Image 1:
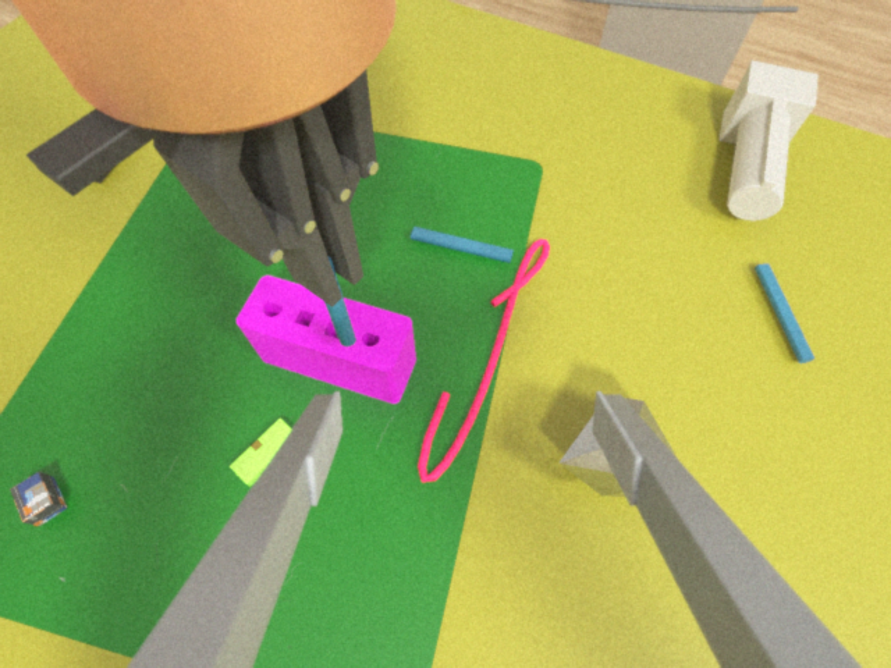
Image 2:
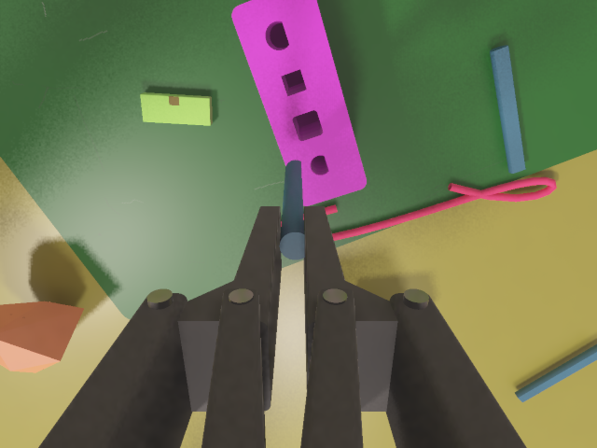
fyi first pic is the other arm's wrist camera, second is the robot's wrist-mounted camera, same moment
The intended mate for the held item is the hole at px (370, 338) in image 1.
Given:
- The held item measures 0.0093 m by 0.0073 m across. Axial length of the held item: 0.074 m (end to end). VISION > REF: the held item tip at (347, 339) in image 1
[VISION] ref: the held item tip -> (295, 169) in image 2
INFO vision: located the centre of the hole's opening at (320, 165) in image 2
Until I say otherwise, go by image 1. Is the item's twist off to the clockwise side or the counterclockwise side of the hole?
clockwise

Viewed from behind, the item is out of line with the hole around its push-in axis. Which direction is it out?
Clockwise

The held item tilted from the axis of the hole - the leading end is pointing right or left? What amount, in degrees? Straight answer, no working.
0°

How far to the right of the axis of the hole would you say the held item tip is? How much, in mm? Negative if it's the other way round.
-12

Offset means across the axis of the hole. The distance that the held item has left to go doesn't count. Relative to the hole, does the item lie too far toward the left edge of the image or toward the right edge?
It lies too far toward the left edge.

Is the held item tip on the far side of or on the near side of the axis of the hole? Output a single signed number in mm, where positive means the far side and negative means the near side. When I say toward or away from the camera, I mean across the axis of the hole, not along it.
-5

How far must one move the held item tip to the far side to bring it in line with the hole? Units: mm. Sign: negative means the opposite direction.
5
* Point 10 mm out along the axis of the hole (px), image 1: (368, 330)
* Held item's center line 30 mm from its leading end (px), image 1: (338, 310)
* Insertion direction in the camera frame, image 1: [0.00, 0.47, 0.88]
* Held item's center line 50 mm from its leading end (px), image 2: (295, 213)
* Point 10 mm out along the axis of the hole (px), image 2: (321, 171)
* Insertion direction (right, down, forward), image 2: [-0.01, -0.43, 0.90]
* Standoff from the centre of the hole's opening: 15 mm
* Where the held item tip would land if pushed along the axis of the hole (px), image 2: (295, 160)
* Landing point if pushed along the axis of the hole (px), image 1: (352, 351)

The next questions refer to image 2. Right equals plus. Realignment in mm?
12 mm

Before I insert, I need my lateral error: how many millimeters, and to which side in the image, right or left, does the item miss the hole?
12 mm, left
